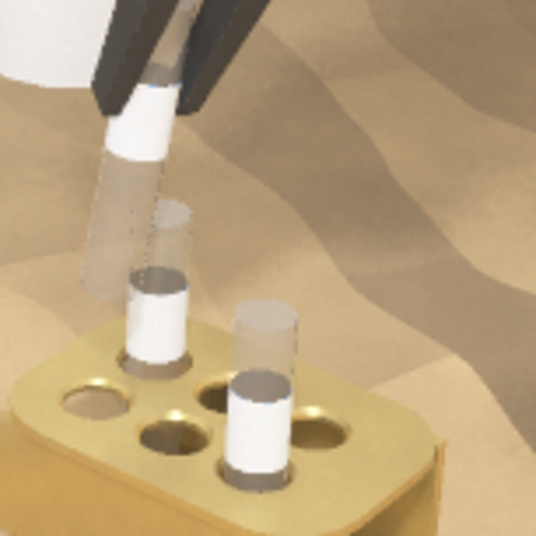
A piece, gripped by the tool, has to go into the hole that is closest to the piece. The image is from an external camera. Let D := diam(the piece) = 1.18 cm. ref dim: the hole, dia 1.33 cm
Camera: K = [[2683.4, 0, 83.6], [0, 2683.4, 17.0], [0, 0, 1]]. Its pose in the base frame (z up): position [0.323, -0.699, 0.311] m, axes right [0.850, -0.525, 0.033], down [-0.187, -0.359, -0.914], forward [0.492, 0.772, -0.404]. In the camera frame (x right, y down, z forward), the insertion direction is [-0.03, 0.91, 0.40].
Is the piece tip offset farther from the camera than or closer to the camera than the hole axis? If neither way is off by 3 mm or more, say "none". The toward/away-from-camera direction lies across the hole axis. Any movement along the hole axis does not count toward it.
none

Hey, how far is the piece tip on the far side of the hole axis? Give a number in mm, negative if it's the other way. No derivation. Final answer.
0

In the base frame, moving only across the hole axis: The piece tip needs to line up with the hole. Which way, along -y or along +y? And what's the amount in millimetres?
1 mm +y

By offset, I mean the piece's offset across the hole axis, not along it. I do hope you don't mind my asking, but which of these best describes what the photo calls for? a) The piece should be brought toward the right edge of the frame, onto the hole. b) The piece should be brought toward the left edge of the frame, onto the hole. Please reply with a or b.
b

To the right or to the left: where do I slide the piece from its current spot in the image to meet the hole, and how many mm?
To the left, 2 mm

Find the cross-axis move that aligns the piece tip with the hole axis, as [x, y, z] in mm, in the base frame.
[-1.1, 1.1, 0.0]

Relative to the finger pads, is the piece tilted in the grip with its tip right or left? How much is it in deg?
0 degrees

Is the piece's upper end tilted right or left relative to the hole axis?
Right

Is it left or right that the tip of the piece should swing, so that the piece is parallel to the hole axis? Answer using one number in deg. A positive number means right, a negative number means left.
7

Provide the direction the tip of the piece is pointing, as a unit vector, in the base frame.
[-0.13, 0.04, -0.99]

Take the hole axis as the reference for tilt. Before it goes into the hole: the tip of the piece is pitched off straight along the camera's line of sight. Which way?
Toward the lens

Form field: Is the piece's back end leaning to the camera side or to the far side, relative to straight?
The back end leans 2° to the far side.

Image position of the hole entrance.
(96, 398)

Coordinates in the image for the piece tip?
(109, 289)

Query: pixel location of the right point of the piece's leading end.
(136, 294)

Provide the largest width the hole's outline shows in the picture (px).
68

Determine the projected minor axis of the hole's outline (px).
36

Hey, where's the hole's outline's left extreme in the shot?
(62, 397)

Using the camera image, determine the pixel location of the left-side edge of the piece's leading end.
(81, 285)

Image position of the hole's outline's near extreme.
(95, 416)

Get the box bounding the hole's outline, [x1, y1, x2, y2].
[62, 380, 130, 416]

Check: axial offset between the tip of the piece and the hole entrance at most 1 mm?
No

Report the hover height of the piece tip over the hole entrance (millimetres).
25

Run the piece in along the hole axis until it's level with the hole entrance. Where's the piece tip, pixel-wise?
(104, 399)
